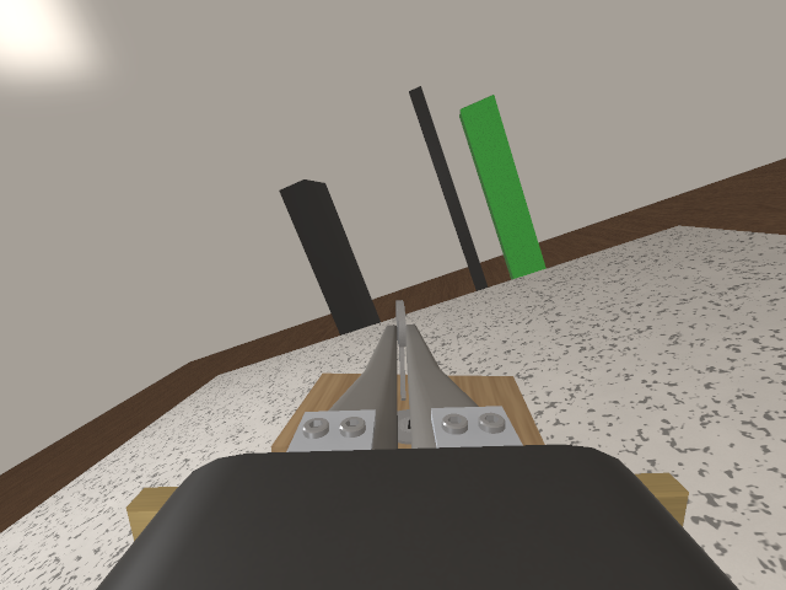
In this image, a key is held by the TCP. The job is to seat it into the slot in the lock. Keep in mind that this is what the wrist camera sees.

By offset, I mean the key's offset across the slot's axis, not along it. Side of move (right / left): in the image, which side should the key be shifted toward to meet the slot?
Right
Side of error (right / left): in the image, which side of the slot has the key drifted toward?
Left
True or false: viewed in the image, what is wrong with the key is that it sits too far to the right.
False
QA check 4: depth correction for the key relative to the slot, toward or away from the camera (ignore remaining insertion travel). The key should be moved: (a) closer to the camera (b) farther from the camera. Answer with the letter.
a
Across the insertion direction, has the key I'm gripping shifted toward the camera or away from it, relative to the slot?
It has shifted away from the camera.
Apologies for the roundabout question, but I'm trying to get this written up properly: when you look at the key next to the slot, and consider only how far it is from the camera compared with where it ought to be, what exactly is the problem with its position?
It's too far from the camera
